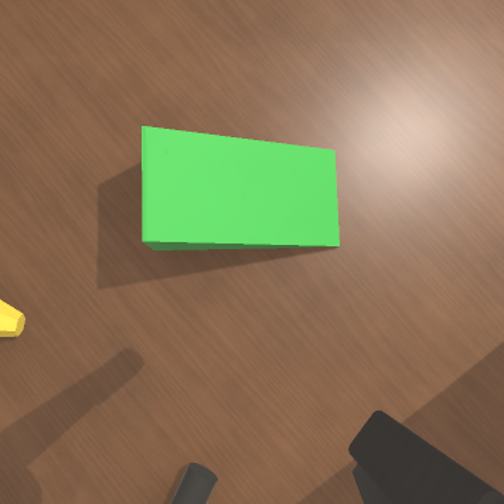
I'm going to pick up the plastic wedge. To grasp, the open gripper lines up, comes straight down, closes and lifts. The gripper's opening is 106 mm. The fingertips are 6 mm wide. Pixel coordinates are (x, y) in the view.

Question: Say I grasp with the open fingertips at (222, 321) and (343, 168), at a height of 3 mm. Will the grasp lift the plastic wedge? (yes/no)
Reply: no
